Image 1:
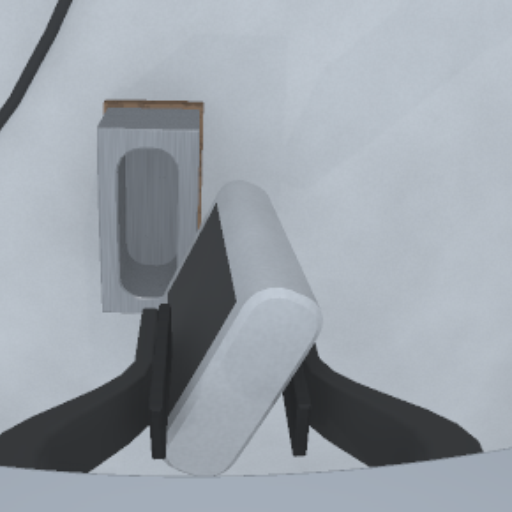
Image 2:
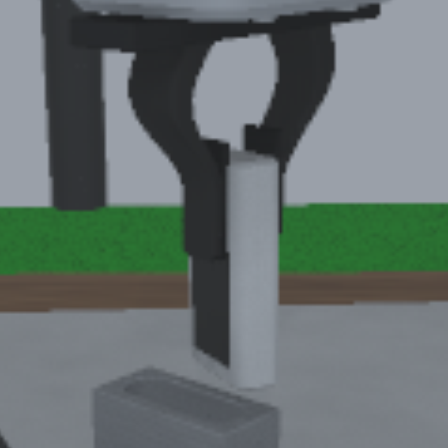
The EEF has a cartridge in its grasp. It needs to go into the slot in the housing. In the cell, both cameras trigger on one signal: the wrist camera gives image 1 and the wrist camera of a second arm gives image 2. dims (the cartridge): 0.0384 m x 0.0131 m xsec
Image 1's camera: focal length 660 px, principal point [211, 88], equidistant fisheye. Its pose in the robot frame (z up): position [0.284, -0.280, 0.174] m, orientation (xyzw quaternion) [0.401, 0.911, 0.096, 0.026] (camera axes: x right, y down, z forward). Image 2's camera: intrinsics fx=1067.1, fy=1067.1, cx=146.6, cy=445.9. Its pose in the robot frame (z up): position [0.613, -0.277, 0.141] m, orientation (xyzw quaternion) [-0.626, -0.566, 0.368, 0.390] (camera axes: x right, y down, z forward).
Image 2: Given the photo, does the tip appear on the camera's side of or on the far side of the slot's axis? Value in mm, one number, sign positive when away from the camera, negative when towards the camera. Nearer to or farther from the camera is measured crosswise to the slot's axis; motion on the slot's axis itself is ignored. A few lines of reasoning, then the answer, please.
Image 2: tip at [233, 371], slot at [183, 398]
Image 1: tip at [215, 252], slot at [147, 227]
Let g be the gap along the axis, d the offset away from image 2's camera, and s the offset to the right in image 2
s ≈ 13.9 mm
In image 2 it looks 7.6 mm out along the axis: 0.92 g + 0.38 d - 0.01 s = 7.6
In image 1 it looks 3.3 mm out along the axis: 0.4 g - 0.69 d + 0.6 s = 3.3
Solving: g = 4.4 mm, d = 9.8 mm
Final answer: 9.8
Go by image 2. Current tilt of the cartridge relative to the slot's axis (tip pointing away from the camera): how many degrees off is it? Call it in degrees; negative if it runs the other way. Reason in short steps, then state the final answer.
If it were straight, the cartridge would be seen about 69° from end-on
It's seen about 72° from end-on
Its rear end leans 72 - 69 = 3° away from the camera, so its tip points towards the camera
Final answer: -3
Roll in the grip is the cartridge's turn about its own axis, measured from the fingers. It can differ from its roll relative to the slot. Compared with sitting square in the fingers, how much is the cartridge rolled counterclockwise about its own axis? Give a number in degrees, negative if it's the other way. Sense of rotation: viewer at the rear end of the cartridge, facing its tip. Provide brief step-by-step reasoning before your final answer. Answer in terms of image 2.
Across its tip, its midline runs from [215, 374] to [250, 368]
Square in the fingers, that would run from [221, 376] to [244, 366]
So it's rolled about 27° clockwise
Final answer: -27
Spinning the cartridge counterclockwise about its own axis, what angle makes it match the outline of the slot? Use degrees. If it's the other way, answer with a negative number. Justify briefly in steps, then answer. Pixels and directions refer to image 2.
Across its tip, its midline runs from [215, 374] to [250, 368]
Matched to the slot, that would run from [220, 376] to [245, 366]
So it's rolled about 25° clockwise
Final answer: 25
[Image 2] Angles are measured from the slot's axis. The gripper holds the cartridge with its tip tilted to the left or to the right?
The tip is tilted to the right.
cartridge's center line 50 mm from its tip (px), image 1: [233, 361]
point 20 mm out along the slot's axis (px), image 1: [142, 264]
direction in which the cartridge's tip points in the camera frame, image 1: [-0.05, -0.14, 0.99]
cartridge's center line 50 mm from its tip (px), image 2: [230, 193]
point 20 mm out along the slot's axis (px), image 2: [183, 330]
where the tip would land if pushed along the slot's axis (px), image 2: [232, 385]
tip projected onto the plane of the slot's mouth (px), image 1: [215, 244]
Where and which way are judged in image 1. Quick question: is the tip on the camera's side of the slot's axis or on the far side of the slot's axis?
far side
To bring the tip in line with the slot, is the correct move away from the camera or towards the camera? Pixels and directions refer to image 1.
towards
